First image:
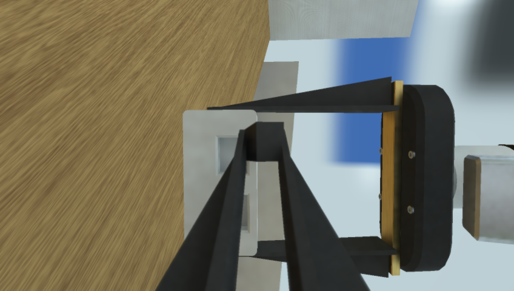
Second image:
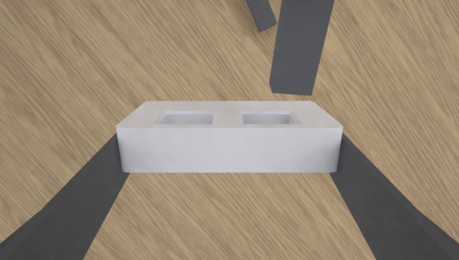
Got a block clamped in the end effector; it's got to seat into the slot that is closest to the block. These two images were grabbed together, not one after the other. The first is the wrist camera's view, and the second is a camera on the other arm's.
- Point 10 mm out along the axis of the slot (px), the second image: [269, 93]
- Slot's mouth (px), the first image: [232, 155]
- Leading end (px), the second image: [289, 89]
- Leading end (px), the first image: [247, 146]
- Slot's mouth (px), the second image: [268, 116]
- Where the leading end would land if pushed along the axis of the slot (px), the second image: [286, 123]
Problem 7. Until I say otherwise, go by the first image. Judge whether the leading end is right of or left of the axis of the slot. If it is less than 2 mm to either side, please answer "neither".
Right
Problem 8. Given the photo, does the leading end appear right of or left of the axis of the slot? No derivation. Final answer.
Right
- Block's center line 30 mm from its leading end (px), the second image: [306, 3]
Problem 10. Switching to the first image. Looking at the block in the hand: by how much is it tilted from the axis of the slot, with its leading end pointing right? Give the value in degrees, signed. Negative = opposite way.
-11
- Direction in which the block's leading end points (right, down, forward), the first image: [-0.17, 0.03, 0.99]
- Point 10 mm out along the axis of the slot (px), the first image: [230, 157]
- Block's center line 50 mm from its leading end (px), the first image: [264, 142]
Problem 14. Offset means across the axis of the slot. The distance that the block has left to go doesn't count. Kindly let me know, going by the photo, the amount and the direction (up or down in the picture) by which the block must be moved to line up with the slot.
Down, 6.1 mm
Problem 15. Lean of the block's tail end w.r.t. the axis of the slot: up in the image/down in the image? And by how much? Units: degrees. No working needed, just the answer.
Up, 4°
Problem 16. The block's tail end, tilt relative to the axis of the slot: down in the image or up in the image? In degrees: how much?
Up, 4°
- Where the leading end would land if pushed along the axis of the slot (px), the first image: [248, 145]
